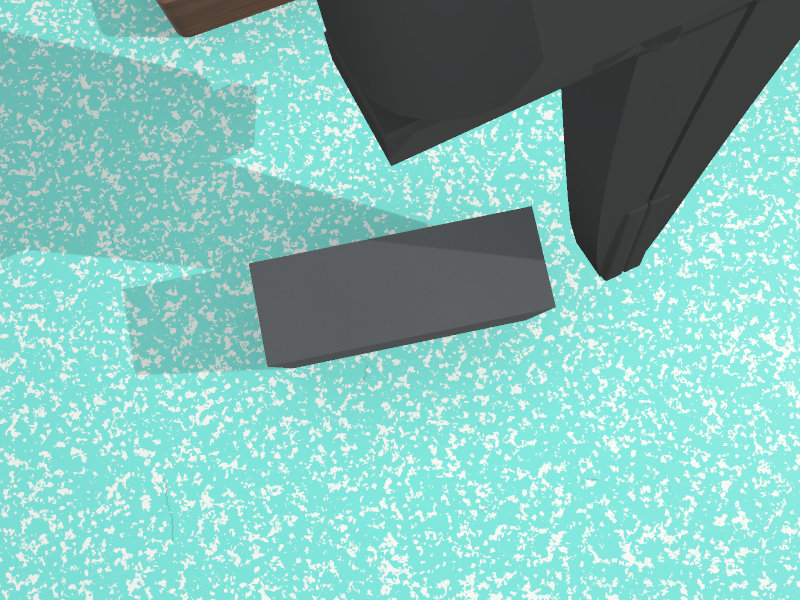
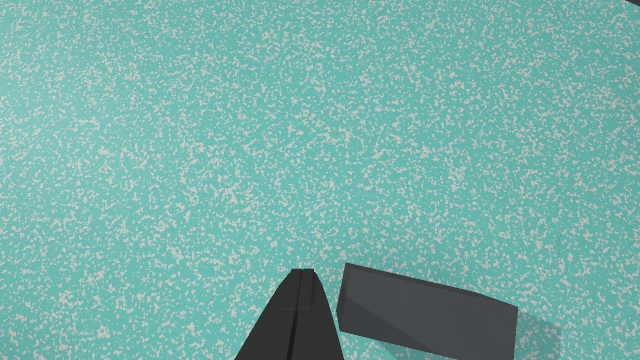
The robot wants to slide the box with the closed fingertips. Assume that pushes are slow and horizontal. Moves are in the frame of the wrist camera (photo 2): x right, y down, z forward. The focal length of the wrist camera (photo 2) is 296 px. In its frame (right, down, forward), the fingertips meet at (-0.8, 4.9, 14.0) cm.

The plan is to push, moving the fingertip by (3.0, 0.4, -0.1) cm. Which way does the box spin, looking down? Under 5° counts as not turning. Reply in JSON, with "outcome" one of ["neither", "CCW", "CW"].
{"outcome": "neither"}
